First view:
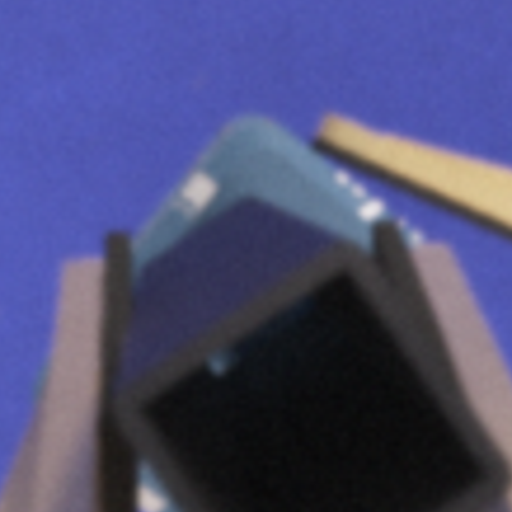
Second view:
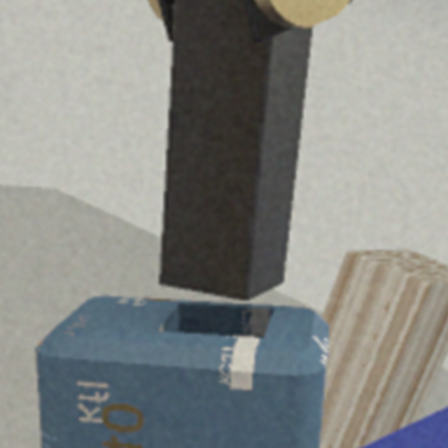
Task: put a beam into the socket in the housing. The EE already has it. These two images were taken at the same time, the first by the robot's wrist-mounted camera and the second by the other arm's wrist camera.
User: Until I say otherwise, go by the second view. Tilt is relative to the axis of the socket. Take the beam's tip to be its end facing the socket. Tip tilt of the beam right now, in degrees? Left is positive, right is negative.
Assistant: +3°

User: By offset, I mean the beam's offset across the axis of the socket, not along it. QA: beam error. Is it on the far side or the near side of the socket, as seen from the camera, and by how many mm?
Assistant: Far side, 2.3 mm
